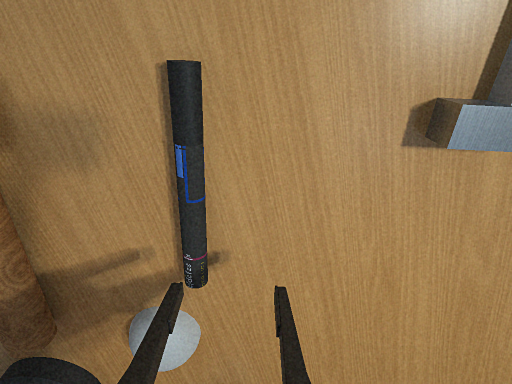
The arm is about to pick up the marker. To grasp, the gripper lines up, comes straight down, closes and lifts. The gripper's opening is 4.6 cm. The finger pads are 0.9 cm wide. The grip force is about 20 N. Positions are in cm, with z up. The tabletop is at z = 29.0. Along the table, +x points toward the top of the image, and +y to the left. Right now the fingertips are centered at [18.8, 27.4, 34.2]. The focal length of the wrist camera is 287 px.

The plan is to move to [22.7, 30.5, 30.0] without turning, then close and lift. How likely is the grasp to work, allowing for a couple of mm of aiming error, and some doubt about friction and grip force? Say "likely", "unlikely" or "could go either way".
could go either way
